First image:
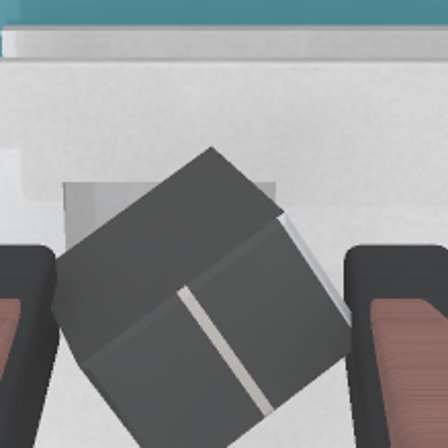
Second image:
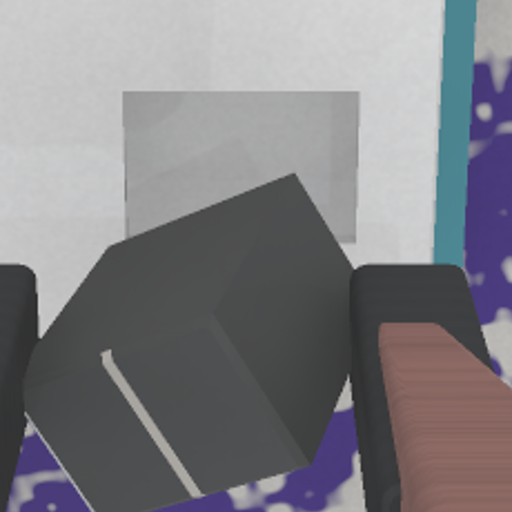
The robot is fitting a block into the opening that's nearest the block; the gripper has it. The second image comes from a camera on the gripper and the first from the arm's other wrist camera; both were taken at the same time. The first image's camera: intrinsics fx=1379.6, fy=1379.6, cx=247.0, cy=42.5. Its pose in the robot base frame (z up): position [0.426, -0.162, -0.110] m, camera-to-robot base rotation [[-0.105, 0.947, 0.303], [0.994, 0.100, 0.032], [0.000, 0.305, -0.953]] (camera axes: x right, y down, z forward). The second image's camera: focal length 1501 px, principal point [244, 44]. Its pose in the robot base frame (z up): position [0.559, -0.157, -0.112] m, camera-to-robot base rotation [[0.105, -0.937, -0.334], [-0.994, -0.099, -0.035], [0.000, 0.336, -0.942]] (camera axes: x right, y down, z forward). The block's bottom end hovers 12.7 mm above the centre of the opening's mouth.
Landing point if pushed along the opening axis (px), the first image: [168, 211]

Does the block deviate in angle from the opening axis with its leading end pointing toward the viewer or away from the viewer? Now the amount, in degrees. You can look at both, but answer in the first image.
Away, 9 deg

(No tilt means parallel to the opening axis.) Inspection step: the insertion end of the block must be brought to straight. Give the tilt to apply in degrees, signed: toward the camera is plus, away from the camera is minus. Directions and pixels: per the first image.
9°
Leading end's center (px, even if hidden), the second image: [241, 272]
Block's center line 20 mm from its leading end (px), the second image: [166, 403]

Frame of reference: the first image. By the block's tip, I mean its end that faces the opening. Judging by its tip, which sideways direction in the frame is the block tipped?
Left

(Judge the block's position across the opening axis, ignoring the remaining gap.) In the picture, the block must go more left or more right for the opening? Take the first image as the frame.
More right
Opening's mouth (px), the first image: [170, 250]

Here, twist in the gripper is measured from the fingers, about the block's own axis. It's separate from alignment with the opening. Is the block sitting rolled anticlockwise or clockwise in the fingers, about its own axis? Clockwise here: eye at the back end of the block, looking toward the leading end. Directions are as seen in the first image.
Anticlockwise
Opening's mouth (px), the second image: [241, 169]
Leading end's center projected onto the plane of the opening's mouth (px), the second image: [242, 212]
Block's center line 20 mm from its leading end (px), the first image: [218, 339]
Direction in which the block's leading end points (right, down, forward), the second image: [0.31, -0.41, 0.85]
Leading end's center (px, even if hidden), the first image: [161, 263]
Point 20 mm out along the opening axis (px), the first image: [159, 341]
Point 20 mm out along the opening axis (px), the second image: [240, 262]

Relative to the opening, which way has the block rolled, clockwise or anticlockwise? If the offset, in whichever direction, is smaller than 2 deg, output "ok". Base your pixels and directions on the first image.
Anticlockwise

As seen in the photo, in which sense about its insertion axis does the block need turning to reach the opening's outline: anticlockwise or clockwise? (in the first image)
clockwise

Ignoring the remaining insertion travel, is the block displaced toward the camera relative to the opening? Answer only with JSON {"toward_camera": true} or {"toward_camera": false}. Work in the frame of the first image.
{"toward_camera": true}

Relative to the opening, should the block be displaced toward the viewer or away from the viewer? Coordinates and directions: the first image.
Away from the viewer

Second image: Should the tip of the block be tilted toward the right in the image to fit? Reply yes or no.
no

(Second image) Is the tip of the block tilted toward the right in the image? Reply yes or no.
yes
